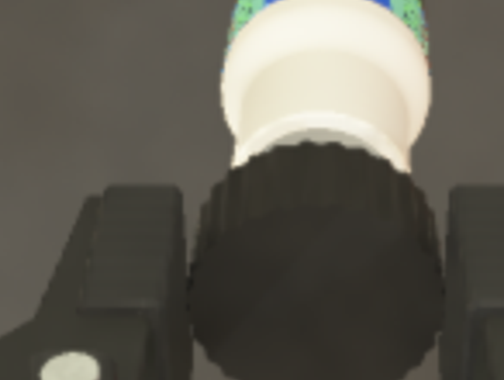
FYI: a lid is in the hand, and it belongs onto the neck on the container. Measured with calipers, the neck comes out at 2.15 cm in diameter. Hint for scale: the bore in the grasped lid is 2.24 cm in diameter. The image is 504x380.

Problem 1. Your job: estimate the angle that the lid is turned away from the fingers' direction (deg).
0 degrees

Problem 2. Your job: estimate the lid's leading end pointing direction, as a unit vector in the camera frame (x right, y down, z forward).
[0.00, -0.56, 0.83]

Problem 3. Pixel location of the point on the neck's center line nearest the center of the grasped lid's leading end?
[315, 267]

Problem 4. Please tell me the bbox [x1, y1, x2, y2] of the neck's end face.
[234, 117, 406, 255]

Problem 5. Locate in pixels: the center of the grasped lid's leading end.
[316, 243]

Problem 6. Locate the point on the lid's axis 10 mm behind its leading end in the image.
[316, 301]

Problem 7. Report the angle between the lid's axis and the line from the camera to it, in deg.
37 degrees

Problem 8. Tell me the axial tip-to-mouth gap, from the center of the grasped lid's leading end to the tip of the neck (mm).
14.3 mm

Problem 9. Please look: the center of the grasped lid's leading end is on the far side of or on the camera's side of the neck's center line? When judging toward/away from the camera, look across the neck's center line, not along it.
camera's side

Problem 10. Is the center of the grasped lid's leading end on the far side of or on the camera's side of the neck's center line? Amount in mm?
camera's side, 3.4 mm

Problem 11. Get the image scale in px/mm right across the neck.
8.4

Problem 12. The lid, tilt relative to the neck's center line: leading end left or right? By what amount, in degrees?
left, 2 degrees

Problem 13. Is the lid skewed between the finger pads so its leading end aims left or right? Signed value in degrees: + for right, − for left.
0

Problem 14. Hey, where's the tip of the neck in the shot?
[320, 189]

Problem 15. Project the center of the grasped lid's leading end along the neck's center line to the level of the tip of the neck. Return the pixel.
[320, 166]
